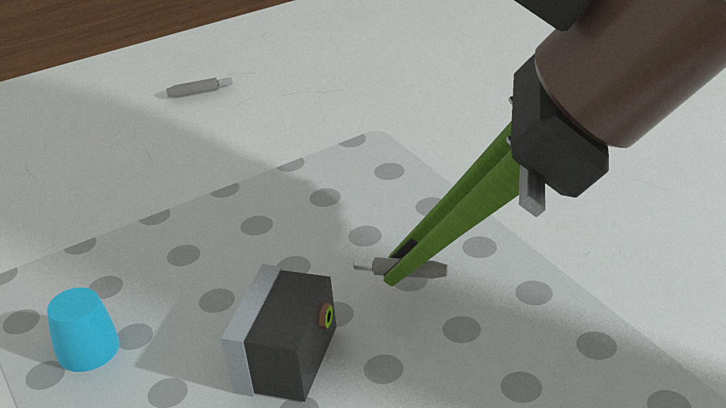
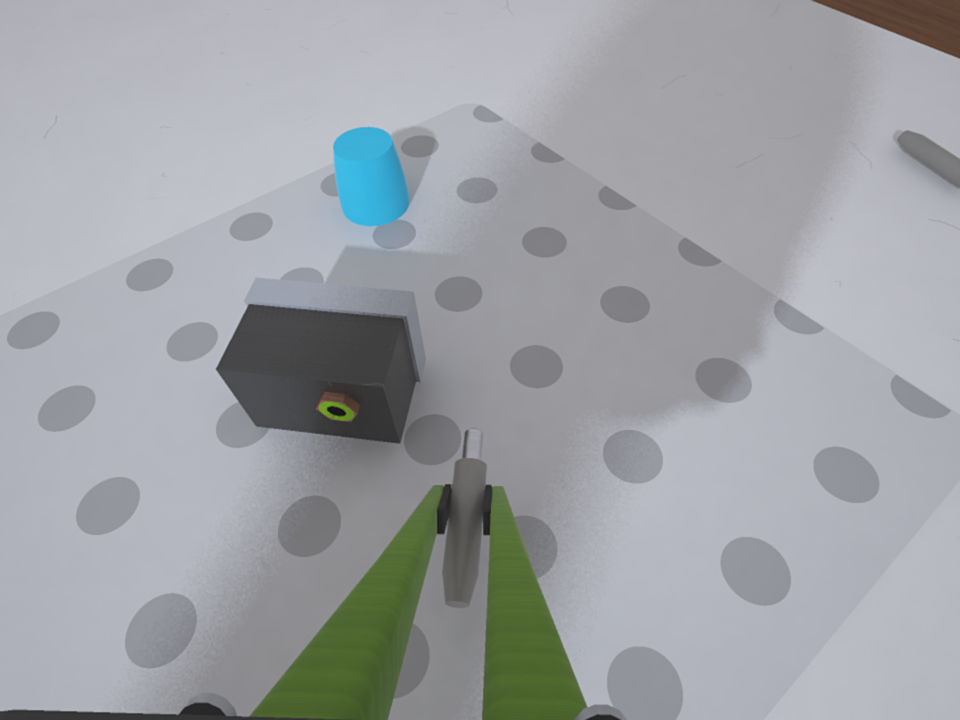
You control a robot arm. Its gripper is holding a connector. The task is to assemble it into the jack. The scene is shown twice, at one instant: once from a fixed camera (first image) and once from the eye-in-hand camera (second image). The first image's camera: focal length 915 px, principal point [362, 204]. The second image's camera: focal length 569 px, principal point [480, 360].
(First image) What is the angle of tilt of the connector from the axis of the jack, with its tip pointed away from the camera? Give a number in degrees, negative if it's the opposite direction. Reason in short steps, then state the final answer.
If it were straight, the connector would be seen about 75° from end-on
It's seen about 77° from end-on
Its tail end leans 77 - 75 = 2° further from the camera, so its tip points nearer to the camera
Final answer: -2
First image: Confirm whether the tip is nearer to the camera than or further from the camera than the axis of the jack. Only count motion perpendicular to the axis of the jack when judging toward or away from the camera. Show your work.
The first image: tip at [353, 264], jack at [328, 316]
The second image: tip at [474, 431], jack at [336, 411]
Let g be the gap along the axis, d the offset away from the first image's camera, and s the offset downward in the first image
s ≈ -26.9 mm
In the first image it looks 8.7 mm out along the axis: 0.96 g + 0.28 d + 0.01 s = 8.7
In the second image it looks 39.0 mm across the axis (right is positive): 0.93 d - 0.36 s = 39.0
Solving: g = 0.1 mm, d = 31.5 mm
Final answer: Further
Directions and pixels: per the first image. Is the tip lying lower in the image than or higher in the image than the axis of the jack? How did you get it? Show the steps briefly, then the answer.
Tip at [353, 264], jack at [328, 316]
Gap along the axis ≈ 0.3 mm
Pushed straight in, it lands at [353, 264]
Its miss has a component of 54.8 px toward the top of the picture
Scale that way ≈ 2.03 px/mm
Offset = 54.8 / 2.03 = 27.0 mm
Final answer: Higher
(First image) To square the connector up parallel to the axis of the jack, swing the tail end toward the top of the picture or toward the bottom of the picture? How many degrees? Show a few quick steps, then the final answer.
Tip at [353, 264]
30 mm back along its center line: [411, 268]
If it were straight, that would be at [410, 272]
The difference has a component of 3.9 px toward the top of the picture
At about 1.99 px/mm, that's 3.9 / 1.99 = 2.0 mm
Its tail end leans asin(2.0 / 30) = 4° that way, so its tip points toward the bottom of the picture
Final answer: 4° down
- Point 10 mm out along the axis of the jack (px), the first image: [349, 319]
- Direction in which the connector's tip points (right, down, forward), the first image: [-0.97, -0.05, 0.22]
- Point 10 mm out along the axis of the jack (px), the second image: [326, 441]
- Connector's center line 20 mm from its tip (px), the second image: [467, 495]
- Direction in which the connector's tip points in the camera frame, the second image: [0.08, -0.79, 0.60]
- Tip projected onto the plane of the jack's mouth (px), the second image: [474, 430]
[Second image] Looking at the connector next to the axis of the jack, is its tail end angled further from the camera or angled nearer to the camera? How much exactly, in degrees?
2° nearer
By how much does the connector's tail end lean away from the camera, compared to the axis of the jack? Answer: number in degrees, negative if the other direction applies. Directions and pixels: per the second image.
-2
